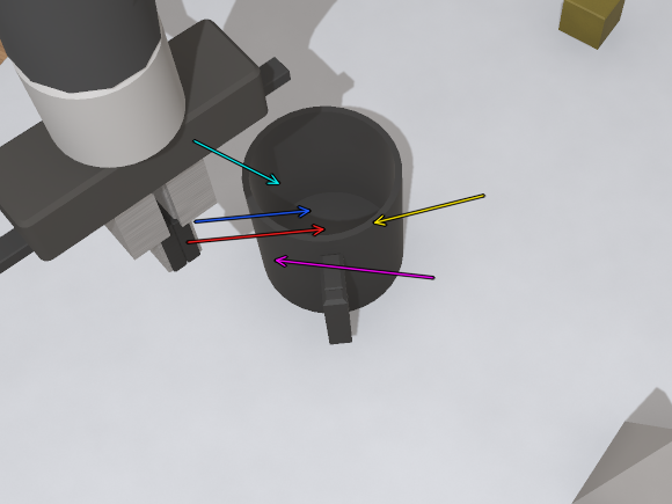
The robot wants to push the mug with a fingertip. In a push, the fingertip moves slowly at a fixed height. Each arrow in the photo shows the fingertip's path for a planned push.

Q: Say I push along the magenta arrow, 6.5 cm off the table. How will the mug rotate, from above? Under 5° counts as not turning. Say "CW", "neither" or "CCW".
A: CW
